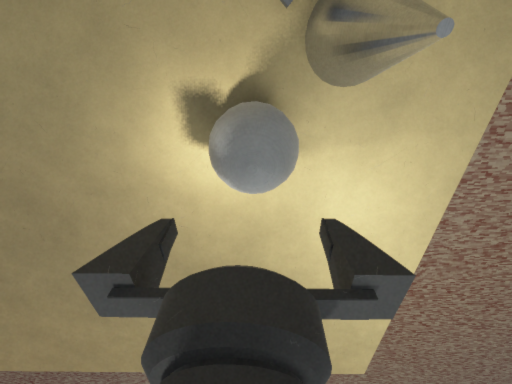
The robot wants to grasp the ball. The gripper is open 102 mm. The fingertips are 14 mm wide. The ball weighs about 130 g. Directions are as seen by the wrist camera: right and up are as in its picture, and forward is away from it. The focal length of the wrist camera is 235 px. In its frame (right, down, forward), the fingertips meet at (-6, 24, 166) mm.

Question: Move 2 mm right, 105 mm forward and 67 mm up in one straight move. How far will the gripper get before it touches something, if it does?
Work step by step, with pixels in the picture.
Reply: Path of the gripper's tip: (247, 225) to (253, 154)
Height above the table: 92 mm to -33 mm
After 82 mm, the body of the gripper hits the ball at (252, 173).
Answer: About 82 mm
